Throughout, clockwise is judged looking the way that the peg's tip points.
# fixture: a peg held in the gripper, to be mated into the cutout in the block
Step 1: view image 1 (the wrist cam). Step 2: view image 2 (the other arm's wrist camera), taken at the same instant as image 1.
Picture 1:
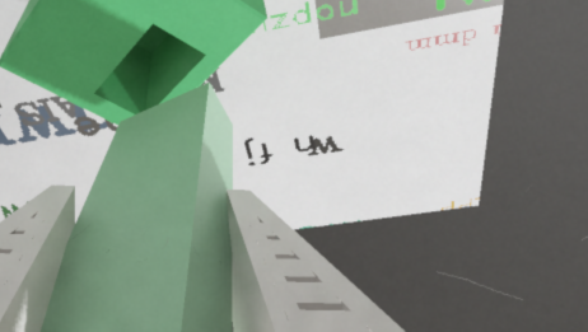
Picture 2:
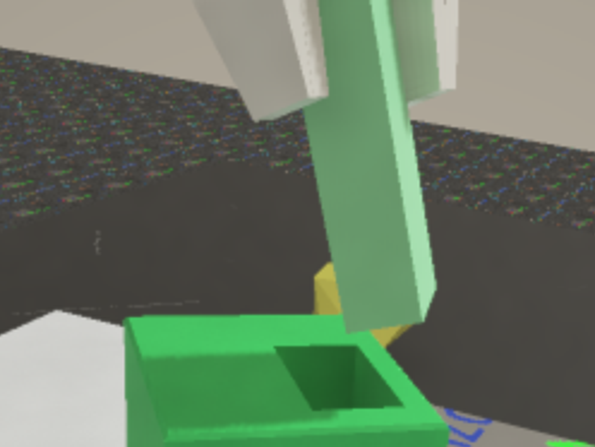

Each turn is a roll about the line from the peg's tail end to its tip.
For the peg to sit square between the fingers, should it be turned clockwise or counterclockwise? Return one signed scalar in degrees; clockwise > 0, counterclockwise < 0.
31
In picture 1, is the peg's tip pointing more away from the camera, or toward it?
away
